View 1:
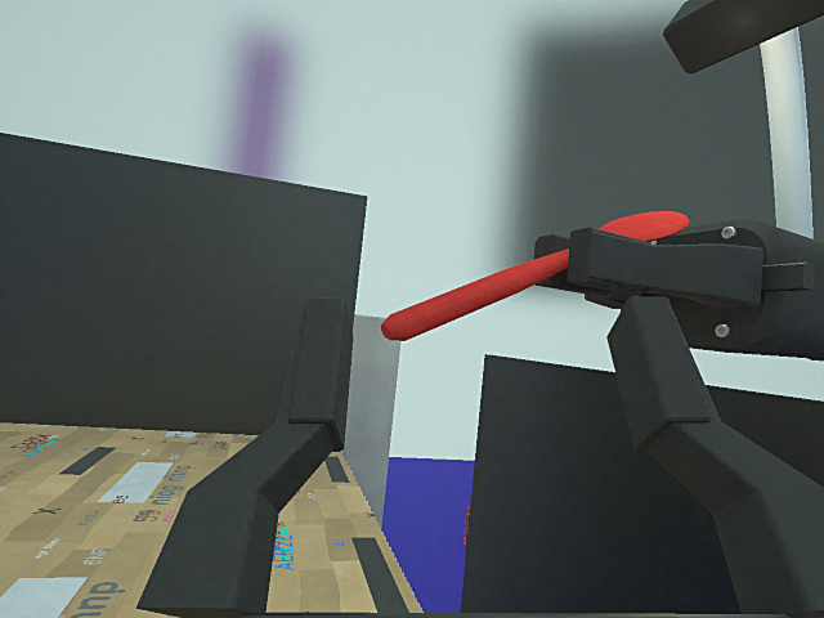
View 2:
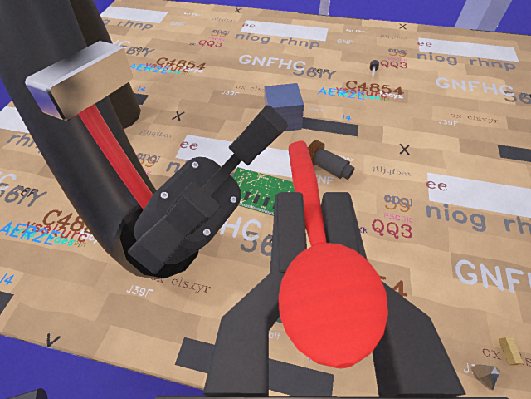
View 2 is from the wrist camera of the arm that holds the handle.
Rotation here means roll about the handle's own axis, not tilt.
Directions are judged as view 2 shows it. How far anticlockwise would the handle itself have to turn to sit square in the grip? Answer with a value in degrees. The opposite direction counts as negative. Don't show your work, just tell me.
-16

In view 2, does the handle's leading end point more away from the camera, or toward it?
away
